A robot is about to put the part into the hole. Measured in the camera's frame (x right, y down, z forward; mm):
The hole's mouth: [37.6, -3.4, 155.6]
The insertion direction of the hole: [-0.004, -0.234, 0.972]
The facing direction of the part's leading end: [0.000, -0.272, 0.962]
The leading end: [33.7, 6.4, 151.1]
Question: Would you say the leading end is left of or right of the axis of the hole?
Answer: Left

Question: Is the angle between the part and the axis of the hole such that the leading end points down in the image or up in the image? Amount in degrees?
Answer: Up, 2 degrees

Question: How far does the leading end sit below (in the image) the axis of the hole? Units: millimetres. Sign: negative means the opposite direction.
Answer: 8.6
